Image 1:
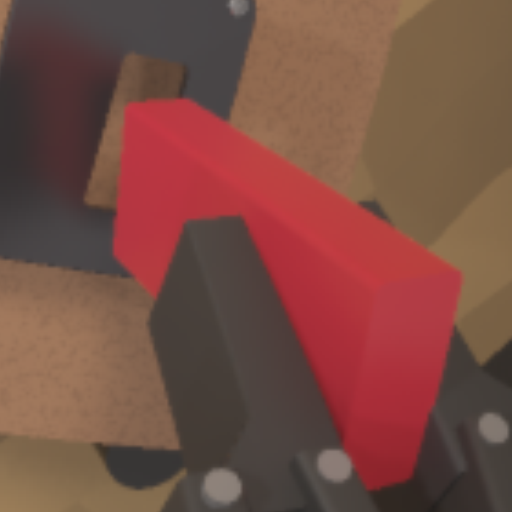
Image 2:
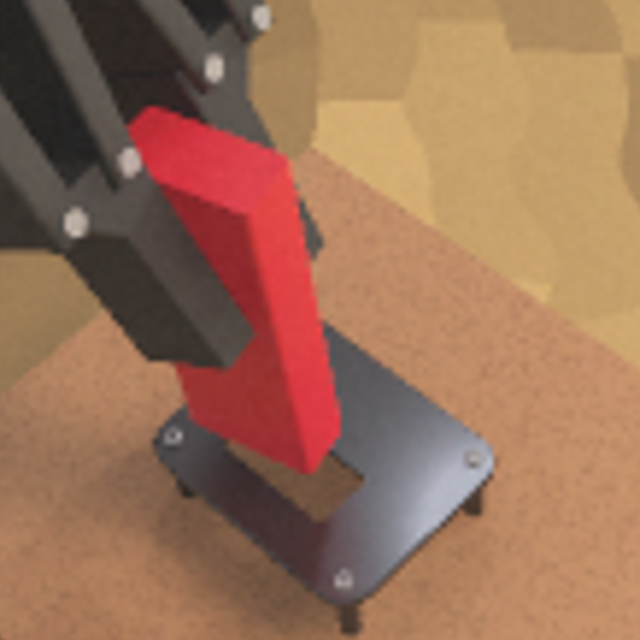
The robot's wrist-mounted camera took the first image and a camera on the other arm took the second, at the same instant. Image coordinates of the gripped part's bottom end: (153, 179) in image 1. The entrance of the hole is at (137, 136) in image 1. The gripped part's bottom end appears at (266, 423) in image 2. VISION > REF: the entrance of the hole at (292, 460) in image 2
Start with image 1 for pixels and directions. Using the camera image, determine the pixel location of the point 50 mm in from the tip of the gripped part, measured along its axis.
(281, 286)

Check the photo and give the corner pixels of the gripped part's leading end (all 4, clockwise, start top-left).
(124, 102), (192, 98), (178, 251), (112, 258)

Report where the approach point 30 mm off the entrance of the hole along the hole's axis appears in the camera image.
(199, 183)

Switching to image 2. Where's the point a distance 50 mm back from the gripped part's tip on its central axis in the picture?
(226, 276)

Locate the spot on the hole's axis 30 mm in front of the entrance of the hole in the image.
(277, 379)

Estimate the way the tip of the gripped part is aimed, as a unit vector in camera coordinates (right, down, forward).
[0.05, 0.54, 0.84]

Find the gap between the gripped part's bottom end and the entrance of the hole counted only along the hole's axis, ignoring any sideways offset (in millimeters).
10 mm

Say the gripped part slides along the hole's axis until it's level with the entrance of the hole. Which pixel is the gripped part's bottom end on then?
(271, 449)

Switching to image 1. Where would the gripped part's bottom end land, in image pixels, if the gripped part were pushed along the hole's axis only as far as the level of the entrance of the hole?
(134, 164)

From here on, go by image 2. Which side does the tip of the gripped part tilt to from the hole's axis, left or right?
Right

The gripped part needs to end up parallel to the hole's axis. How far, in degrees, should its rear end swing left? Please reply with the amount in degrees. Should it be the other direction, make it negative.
-2

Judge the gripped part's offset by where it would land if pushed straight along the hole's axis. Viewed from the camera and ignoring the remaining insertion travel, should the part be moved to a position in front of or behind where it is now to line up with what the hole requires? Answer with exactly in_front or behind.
in_front

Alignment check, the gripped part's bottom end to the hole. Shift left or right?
Right

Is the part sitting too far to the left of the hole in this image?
Yes

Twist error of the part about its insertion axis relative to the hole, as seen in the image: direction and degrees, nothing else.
counterclockwise 13°

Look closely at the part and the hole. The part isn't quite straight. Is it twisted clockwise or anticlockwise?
anticlockwise

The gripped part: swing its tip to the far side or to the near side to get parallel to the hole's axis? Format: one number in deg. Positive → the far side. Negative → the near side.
0

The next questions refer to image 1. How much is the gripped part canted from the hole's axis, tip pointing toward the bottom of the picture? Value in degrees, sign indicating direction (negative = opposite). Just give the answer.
-1

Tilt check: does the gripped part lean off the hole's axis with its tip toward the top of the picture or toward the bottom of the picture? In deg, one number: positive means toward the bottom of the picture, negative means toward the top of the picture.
-1
